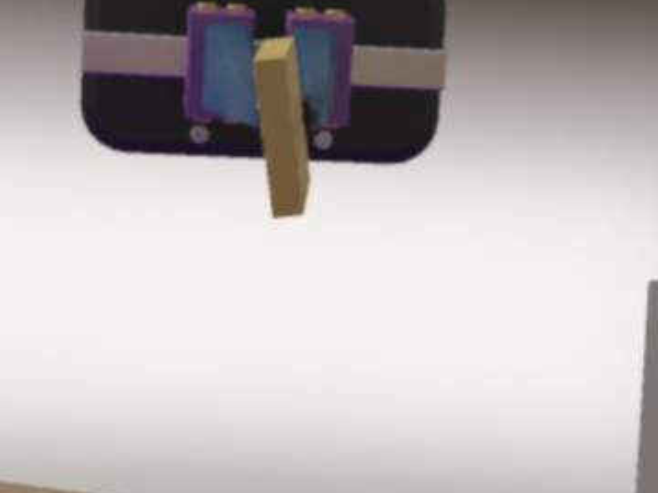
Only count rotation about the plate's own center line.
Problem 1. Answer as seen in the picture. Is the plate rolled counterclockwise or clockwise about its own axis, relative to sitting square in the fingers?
counterclockwise

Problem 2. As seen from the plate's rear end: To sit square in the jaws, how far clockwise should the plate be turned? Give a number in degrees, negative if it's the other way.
-10

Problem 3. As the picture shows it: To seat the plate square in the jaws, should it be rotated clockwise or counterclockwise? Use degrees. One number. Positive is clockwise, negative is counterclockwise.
10

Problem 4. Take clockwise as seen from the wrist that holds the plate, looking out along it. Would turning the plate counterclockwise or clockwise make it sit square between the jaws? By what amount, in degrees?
10° counterclockwise
